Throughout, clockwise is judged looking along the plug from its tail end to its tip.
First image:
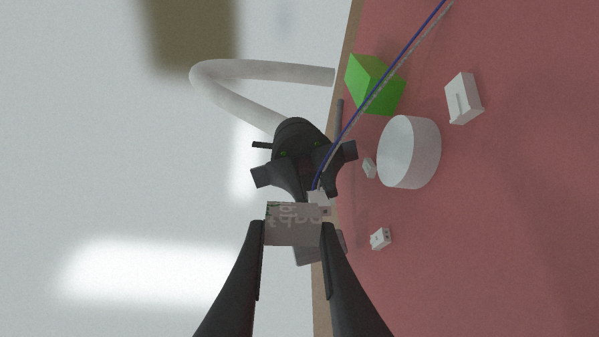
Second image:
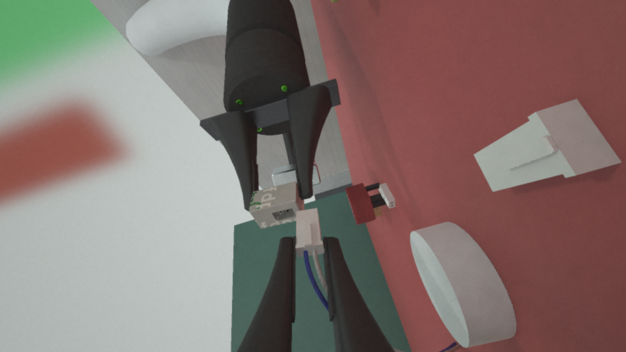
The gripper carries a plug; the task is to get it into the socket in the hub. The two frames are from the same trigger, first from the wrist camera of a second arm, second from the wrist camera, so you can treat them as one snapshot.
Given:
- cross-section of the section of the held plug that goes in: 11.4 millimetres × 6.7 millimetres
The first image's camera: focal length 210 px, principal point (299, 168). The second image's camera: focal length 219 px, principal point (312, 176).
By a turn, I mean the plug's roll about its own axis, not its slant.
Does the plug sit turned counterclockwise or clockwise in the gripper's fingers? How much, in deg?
Counterclockwise, 13 degrees
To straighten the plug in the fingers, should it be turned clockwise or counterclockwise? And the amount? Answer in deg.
Clockwise, 13 degrees
